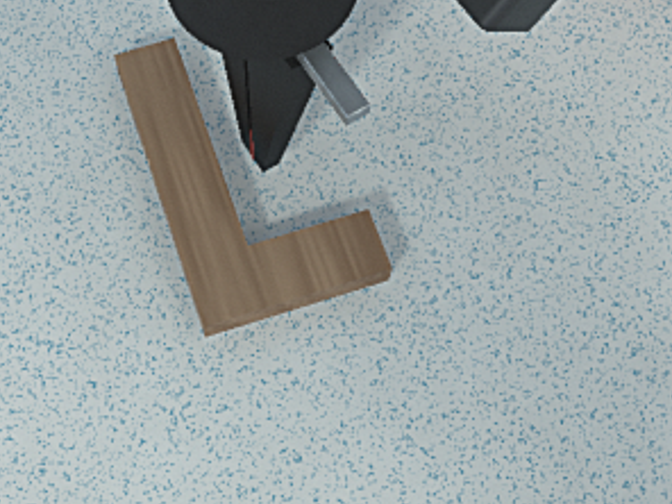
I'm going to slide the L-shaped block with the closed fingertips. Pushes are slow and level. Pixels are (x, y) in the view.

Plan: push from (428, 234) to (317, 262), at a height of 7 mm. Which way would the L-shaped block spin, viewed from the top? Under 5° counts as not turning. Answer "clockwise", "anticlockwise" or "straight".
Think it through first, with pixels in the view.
In the view, it goes mostly left.
The center of mass is at (225, 204).
The push's line passes below the center of mass.
Pushing left, below the center of mass, turns it clockwise.
Answer: clockwise
